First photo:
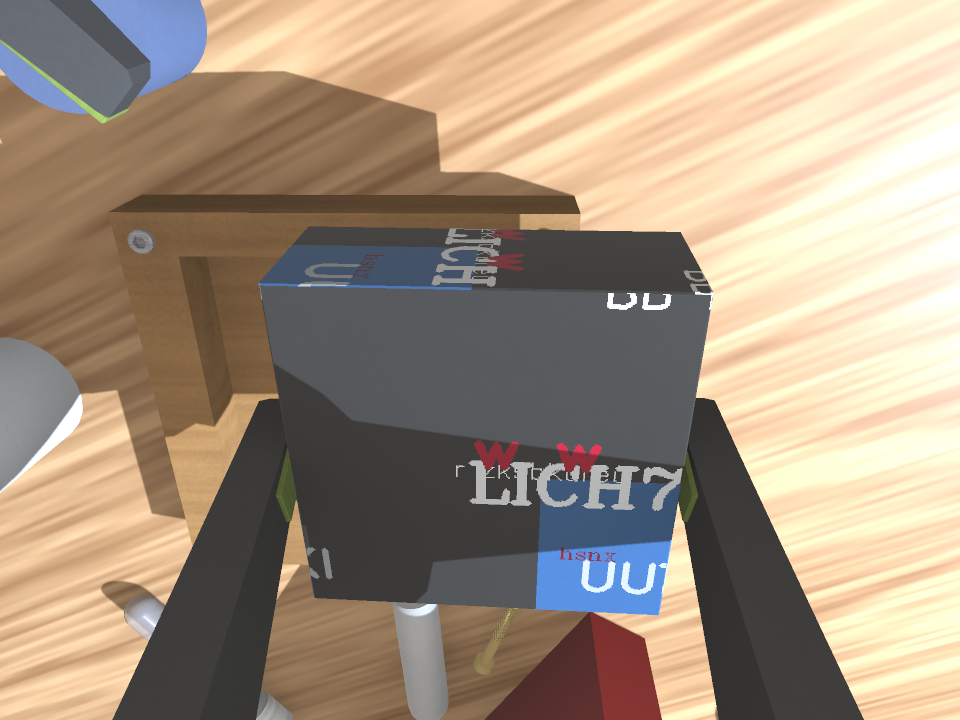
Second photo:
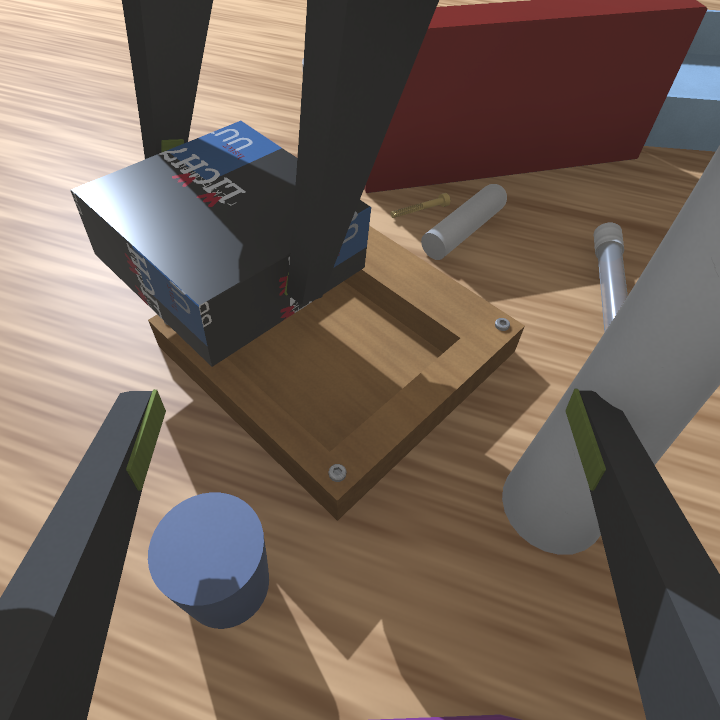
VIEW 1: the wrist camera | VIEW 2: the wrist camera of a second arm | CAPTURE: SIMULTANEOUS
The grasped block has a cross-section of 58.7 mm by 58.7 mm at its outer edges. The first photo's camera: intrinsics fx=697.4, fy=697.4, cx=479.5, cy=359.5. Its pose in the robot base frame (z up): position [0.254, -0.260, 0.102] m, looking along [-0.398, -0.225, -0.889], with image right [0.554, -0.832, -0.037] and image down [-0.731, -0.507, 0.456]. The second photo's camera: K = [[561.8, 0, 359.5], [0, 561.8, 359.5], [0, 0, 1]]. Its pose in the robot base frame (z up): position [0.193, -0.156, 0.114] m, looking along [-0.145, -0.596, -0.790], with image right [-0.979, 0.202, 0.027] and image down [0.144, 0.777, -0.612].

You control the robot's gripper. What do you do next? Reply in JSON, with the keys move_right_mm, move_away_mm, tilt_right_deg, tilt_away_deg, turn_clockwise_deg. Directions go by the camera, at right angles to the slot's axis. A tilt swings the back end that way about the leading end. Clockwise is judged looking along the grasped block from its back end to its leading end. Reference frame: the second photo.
{"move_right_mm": 28.8, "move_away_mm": -18.4, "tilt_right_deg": -3, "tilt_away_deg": 0, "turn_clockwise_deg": 0}

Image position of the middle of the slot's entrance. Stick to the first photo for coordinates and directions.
[343, 390]

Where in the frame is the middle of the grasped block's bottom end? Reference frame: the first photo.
[491, 387]

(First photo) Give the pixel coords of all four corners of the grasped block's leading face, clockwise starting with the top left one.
[308, 225], [680, 231], [640, 519], [346, 506]

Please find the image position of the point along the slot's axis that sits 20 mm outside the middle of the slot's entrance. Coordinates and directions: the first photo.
[321, 443]

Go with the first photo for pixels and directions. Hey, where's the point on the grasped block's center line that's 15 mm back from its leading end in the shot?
[486, 436]

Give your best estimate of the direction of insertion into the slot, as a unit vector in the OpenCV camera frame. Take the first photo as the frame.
[0.04, -0.46, 0.89]

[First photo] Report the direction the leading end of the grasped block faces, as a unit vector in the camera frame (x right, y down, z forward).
[0.07, -0.49, 0.87]

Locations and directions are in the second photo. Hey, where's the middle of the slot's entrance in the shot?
[332, 337]

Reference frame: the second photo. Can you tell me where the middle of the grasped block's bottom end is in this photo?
[232, 261]

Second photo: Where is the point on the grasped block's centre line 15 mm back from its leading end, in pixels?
[226, 222]

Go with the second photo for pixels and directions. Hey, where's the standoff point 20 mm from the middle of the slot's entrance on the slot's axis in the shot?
[331, 293]

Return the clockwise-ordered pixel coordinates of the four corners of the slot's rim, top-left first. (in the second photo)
[202, 336], [334, 250], [460, 338], [329, 451]

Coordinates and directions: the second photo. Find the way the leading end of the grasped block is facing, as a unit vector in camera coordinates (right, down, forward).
[-0.08, 0.61, 0.79]

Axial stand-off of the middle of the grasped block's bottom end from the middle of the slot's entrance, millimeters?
20 mm

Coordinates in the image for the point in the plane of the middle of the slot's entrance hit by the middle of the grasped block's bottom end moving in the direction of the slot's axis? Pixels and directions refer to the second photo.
[240, 305]

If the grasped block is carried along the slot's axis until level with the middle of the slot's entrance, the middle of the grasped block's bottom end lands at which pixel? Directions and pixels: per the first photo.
[493, 339]
